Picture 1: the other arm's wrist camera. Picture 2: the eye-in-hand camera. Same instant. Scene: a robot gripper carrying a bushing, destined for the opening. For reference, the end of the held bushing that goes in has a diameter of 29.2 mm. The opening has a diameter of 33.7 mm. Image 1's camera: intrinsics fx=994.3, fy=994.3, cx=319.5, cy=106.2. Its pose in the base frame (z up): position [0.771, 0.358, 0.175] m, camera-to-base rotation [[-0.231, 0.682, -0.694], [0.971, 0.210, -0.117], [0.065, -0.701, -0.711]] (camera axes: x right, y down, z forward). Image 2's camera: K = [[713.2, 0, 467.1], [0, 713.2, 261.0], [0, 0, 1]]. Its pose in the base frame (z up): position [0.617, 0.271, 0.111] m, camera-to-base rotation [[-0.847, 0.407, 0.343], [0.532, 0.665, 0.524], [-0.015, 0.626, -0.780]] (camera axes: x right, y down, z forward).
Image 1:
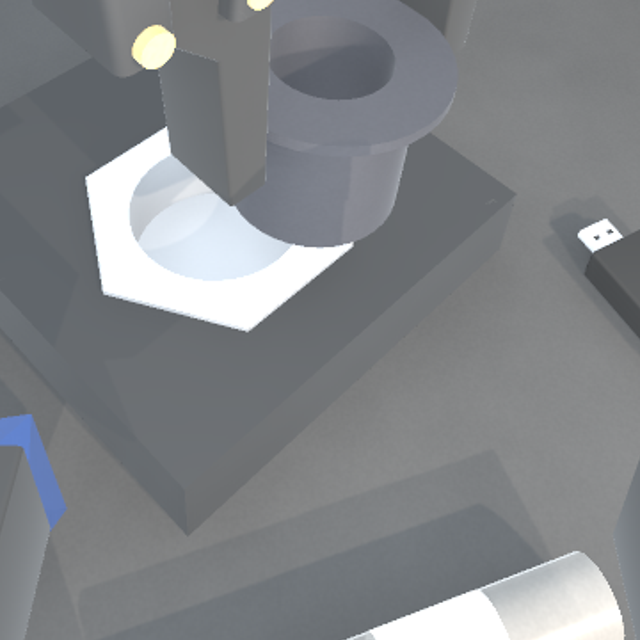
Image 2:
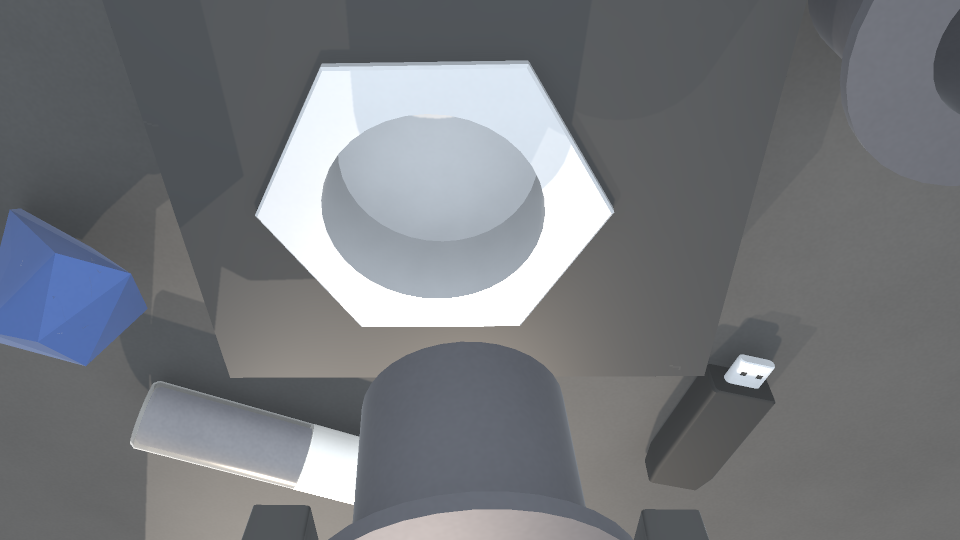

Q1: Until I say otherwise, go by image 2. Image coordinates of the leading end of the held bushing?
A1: (463, 413)
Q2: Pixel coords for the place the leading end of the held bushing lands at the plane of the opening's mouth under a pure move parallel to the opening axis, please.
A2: (465, 311)
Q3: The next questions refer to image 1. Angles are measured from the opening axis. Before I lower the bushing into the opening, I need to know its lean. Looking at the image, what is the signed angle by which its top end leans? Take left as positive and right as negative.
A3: -3°
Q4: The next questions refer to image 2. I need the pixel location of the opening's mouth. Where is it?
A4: (433, 215)
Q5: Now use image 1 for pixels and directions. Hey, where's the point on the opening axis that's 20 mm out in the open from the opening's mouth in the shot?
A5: (215, 138)
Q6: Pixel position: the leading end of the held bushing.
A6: (312, 181)
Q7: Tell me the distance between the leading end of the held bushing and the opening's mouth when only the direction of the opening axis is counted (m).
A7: 0.0217
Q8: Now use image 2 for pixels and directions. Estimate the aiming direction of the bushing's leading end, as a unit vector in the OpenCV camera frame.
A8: [-0.05, -0.62, 0.78]
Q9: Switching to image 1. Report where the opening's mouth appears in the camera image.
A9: (216, 208)
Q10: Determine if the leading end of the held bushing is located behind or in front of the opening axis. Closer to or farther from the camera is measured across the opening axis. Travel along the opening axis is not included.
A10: in front
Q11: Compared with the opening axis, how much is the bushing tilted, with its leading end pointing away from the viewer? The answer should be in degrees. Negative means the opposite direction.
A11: -3
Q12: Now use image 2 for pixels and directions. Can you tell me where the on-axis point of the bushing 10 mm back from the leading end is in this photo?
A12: (467, 472)
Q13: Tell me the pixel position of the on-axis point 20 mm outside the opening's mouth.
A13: (425, 304)
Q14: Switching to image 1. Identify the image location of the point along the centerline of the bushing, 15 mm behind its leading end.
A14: (321, 118)
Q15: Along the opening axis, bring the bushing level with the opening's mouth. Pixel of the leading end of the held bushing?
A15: (305, 256)
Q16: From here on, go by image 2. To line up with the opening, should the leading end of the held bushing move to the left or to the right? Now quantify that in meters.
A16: 0.0060 m left
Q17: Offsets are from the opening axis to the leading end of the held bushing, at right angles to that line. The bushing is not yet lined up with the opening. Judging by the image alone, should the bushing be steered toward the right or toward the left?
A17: Toward the left
